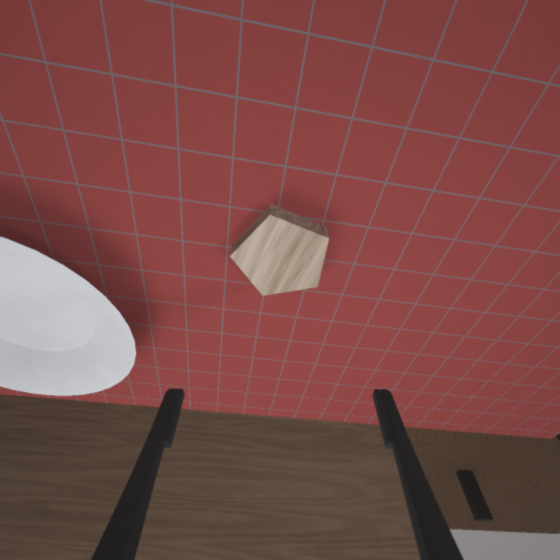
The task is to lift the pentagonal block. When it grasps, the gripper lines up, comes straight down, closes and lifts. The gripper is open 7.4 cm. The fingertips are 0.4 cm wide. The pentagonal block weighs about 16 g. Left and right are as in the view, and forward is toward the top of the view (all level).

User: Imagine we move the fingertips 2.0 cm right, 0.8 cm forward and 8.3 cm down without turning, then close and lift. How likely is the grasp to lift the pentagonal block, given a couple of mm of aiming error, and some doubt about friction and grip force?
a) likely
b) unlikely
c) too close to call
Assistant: b

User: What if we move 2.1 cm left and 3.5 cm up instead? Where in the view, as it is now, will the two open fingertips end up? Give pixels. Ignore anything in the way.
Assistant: (87, 494) and (330, 495)

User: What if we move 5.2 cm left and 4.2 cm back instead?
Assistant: (92, 439) and (247, 439)
